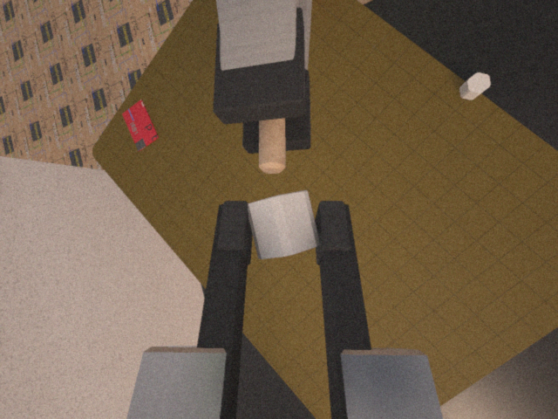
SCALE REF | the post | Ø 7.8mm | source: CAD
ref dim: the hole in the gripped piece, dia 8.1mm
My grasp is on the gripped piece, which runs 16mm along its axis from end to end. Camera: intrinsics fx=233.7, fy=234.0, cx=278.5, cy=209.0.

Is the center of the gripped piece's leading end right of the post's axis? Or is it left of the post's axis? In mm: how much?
1.6 mm right

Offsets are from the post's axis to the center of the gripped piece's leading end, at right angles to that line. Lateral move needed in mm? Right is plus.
-1.6 mm

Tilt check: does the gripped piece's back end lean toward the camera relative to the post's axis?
No

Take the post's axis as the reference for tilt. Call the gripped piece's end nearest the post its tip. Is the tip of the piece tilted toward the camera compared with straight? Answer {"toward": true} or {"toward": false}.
{"toward": true}

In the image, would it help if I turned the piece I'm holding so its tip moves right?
Yes

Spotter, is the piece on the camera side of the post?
No

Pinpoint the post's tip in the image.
x=272, y=171

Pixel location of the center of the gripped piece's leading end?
x=277, y=198

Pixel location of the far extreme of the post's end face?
x=272, y=173

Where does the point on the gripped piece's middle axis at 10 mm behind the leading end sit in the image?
x=284, y=230

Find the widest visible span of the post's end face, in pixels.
18

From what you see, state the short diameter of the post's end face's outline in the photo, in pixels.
6

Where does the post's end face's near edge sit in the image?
x=271, y=167

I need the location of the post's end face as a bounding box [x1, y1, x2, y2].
[262, 167, 281, 173]

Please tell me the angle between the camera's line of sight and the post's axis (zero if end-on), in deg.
72.0

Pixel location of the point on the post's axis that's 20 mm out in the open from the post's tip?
x=271, y=239

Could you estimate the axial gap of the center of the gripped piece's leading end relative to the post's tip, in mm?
7.2

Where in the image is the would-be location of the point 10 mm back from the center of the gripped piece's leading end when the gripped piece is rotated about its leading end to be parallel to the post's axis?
x=276, y=230

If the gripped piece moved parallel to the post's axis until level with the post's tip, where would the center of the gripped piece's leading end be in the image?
x=277, y=175

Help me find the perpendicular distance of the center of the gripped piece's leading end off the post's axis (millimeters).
4.9
